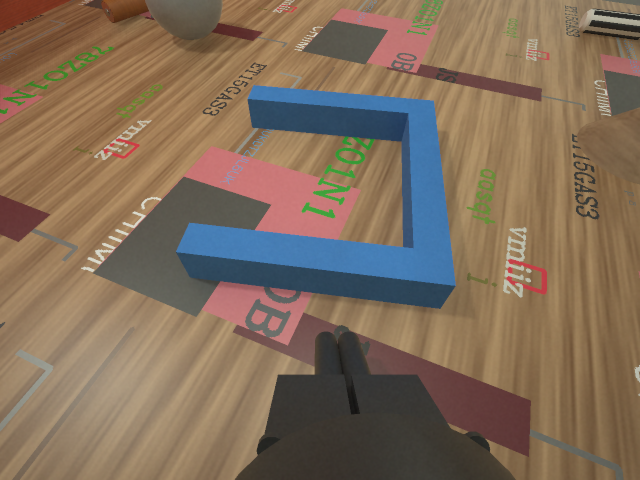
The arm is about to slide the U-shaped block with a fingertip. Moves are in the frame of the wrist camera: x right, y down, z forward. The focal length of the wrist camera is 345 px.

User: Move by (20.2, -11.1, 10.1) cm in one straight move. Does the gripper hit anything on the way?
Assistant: Yes.

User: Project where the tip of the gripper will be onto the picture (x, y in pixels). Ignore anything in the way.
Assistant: (604, 154)
